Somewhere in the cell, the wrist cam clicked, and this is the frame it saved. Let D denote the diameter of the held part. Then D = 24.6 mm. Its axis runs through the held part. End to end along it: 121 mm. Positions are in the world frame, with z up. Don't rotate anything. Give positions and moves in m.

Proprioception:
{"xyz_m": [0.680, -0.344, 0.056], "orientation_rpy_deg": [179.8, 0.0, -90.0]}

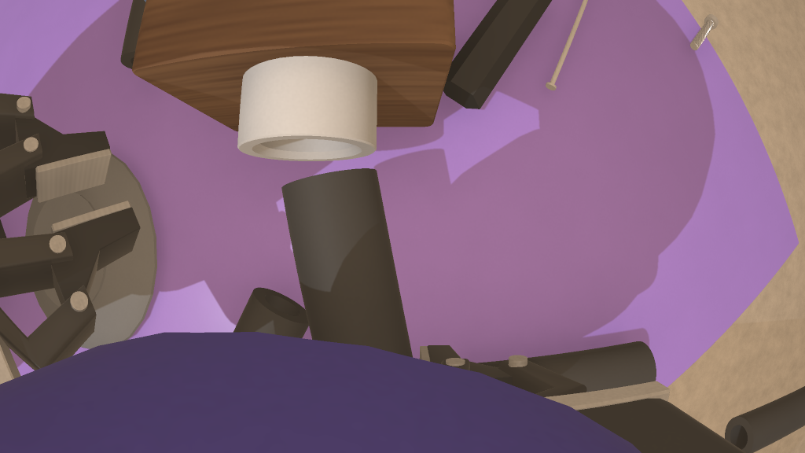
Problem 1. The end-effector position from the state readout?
[0.680, -0.344, 0.056]
